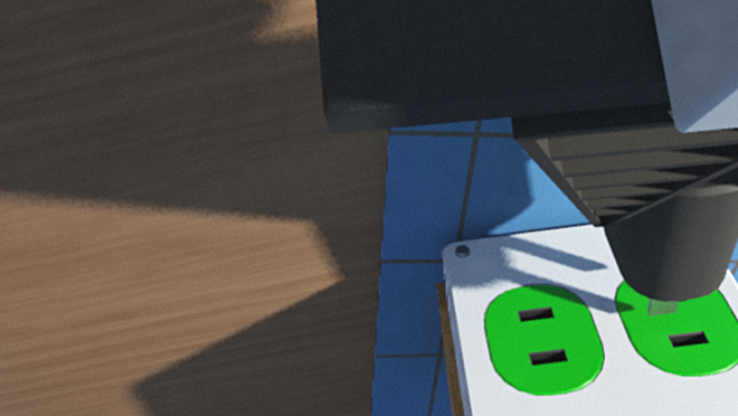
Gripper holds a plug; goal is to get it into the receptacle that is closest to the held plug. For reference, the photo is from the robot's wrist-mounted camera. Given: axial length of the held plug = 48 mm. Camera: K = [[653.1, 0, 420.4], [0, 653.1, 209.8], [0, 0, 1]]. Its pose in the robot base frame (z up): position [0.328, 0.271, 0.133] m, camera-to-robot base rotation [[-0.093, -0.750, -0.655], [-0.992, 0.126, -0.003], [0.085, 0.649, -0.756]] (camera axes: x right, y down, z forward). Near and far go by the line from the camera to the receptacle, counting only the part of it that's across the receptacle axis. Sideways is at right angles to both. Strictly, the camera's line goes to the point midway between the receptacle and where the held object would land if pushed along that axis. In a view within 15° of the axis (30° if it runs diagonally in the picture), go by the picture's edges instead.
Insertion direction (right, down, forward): [0.09, 0.75, 0.65]
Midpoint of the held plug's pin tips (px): [651, 291]

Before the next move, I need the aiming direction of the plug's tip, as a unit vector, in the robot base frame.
[-1.00, -0.04, -0.08]
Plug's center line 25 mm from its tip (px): [667, 219]
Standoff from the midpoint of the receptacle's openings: 4.0 mm
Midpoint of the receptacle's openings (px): [677, 317]

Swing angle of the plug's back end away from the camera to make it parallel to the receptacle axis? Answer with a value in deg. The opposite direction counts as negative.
+5

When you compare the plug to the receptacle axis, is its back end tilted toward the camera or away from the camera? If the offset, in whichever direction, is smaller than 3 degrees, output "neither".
Toward

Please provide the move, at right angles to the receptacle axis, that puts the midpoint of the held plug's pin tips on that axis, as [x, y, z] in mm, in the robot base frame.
[0.0, -4.7, 5.6]

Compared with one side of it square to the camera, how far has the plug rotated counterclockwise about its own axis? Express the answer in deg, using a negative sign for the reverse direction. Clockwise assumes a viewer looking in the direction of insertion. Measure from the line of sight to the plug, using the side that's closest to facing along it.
+28
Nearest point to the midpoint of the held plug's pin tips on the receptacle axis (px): [680, 306]

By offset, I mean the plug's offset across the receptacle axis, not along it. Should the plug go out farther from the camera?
No
